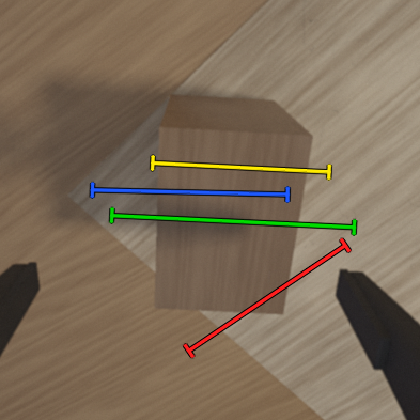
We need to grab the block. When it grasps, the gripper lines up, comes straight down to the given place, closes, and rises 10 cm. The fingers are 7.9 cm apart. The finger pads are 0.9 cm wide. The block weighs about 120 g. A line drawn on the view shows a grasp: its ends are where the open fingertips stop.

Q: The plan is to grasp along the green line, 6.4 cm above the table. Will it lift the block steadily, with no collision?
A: No.
